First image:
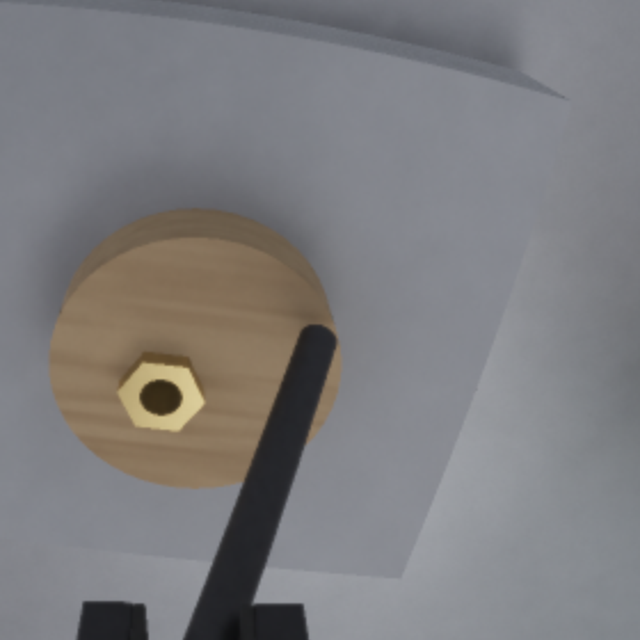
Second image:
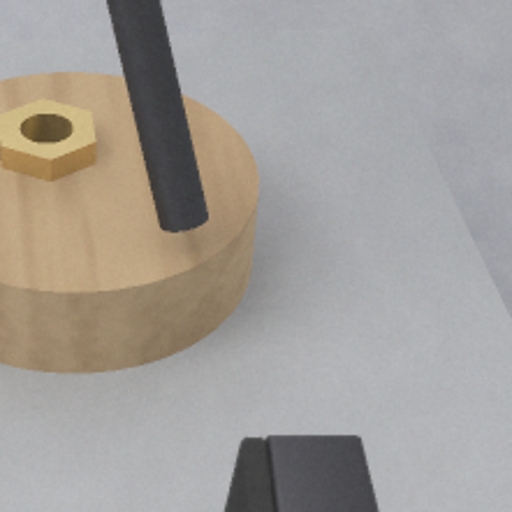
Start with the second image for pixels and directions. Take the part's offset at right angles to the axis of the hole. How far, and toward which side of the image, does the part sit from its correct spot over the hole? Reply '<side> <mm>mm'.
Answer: right 19mm

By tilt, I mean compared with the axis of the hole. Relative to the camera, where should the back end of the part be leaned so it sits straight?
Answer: Toward the camera

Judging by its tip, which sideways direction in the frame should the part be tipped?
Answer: Left

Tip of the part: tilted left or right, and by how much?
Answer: Right by 14°

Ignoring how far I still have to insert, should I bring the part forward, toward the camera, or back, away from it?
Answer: I should bring it back.

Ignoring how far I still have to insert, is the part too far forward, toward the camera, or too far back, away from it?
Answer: It's too far forward.
